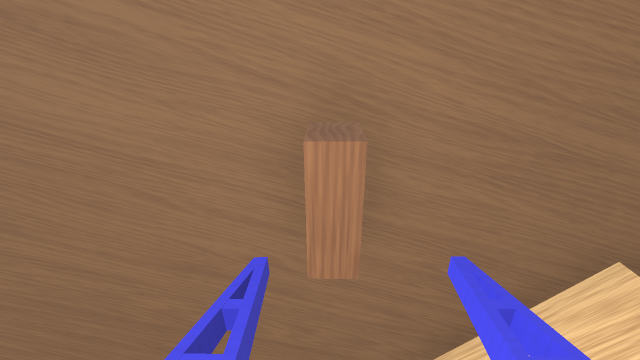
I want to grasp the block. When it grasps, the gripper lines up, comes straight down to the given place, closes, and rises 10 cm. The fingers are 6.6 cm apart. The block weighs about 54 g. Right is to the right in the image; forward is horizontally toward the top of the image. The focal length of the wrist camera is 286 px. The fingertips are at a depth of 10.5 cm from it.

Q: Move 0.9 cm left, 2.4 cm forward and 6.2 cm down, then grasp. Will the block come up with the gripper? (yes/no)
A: yes

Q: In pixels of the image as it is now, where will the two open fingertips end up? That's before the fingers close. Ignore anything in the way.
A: (269, 149) and (394, 147)

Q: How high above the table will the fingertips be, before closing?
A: 1.8 cm

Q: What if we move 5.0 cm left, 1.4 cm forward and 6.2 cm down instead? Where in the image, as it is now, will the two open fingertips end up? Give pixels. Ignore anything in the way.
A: (197, 167) and (317, 165)

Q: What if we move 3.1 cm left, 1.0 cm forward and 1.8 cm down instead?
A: (200, 215) and (359, 213)
